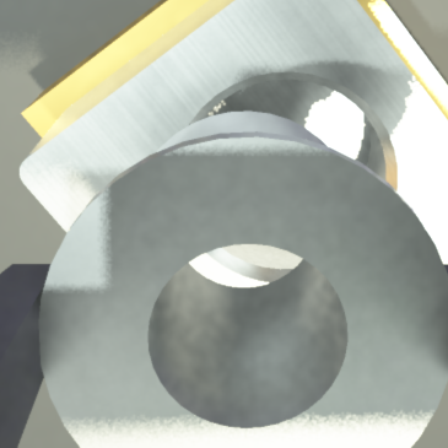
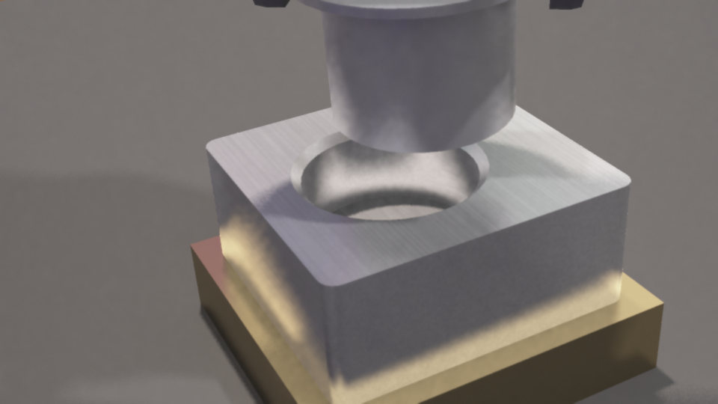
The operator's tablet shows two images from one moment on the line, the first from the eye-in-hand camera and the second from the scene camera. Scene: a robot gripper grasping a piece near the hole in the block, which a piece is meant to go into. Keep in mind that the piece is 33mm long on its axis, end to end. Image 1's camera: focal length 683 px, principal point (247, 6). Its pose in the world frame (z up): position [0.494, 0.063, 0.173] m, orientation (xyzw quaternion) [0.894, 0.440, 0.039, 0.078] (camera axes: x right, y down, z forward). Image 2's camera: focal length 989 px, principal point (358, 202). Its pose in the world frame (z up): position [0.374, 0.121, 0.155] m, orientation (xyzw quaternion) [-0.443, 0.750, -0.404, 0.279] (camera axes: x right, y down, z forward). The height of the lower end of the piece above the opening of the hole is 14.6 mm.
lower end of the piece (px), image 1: (244, 219)
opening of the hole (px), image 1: (285, 180)
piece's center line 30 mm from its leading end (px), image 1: (247, 325)
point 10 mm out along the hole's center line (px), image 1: (288, 204)
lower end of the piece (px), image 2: (423, 106)
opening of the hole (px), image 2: (389, 167)
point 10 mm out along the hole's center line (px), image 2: (387, 126)
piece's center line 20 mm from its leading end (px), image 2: (418, 18)
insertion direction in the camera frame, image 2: [0.06, 0.85, 0.52]
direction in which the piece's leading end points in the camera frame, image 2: [0.08, 0.84, 0.54]
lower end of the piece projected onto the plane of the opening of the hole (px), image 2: (425, 167)
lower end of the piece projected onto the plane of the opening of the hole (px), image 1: (245, 183)

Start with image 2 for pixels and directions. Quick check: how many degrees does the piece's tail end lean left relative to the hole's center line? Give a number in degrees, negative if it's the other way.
1

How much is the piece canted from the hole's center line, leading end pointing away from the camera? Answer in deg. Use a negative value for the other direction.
2

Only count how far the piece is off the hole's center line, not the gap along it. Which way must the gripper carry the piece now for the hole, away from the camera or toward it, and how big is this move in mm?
Away from the camera, 0.8 mm.

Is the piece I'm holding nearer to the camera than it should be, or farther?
It's nearer than it should be.

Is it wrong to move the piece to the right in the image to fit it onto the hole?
Yes
